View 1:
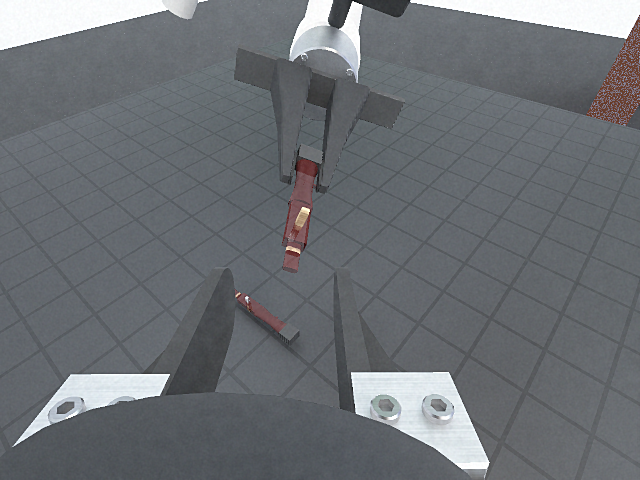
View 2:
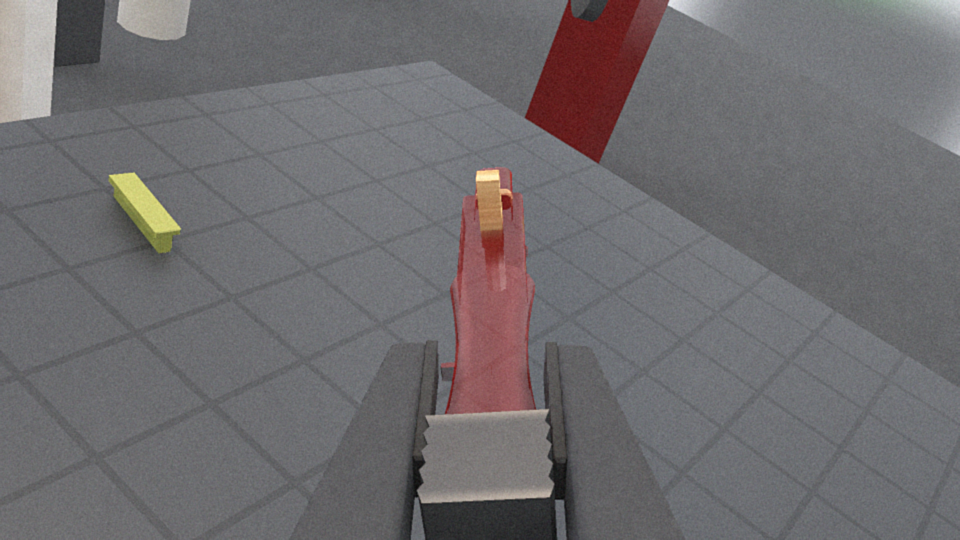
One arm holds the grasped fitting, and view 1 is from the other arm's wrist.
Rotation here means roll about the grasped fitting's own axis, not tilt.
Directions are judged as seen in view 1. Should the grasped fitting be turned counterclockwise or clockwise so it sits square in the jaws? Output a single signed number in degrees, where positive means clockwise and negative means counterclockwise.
-5

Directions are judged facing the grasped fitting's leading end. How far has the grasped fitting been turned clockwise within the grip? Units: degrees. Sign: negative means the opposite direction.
5

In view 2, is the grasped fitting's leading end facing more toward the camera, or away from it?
Away
